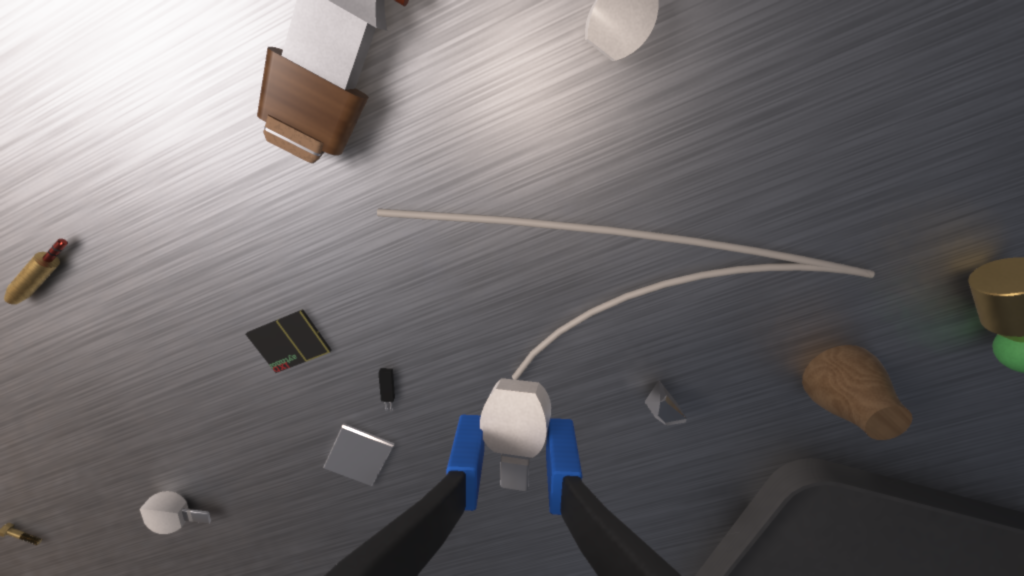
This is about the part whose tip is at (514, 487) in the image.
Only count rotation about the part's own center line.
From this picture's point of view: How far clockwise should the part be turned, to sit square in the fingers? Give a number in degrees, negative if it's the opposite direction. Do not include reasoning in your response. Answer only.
-10
